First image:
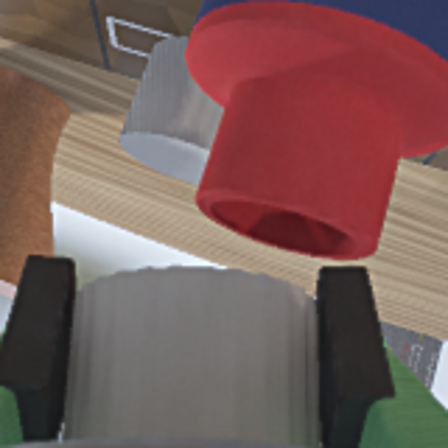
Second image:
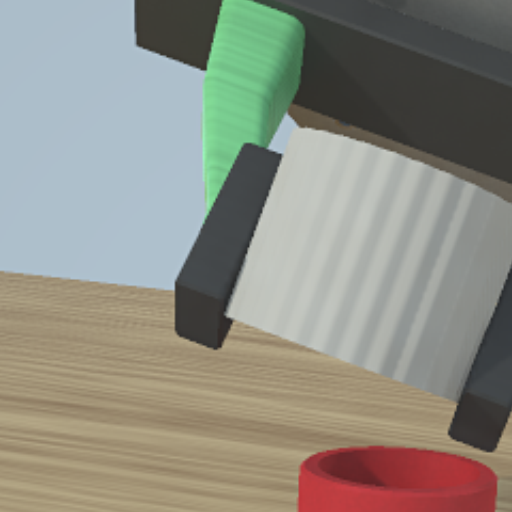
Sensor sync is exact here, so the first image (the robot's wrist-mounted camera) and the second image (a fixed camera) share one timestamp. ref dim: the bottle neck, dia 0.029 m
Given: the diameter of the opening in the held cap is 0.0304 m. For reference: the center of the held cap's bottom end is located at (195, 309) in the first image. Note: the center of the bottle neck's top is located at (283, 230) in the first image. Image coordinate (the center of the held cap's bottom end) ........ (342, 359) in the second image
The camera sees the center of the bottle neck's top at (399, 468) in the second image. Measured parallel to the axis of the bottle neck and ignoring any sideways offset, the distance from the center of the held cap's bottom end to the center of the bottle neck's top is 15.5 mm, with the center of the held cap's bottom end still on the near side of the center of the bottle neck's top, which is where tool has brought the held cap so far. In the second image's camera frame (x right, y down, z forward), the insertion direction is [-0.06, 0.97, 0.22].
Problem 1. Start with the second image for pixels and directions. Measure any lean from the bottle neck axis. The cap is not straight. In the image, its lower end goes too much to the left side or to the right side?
left
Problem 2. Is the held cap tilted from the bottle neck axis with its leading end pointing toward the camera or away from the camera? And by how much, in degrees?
Toward, 10°
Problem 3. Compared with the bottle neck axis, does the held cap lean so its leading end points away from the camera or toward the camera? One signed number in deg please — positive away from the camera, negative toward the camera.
-10
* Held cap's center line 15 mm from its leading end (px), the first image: (192, 406)
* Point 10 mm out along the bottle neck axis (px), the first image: (265, 291)
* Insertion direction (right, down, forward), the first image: [0.31, -0.85, 0.43]
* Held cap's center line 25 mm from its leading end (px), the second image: (403, 195)
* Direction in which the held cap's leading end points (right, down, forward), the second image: [-0.35, 0.94, 0.05]
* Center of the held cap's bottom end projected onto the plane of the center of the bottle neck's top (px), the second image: (336, 464)
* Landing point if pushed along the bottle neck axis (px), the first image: (226, 214)
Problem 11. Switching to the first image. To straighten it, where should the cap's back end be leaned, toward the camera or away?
It should be leaned away from the camera.
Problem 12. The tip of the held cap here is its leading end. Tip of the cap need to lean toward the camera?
Yes
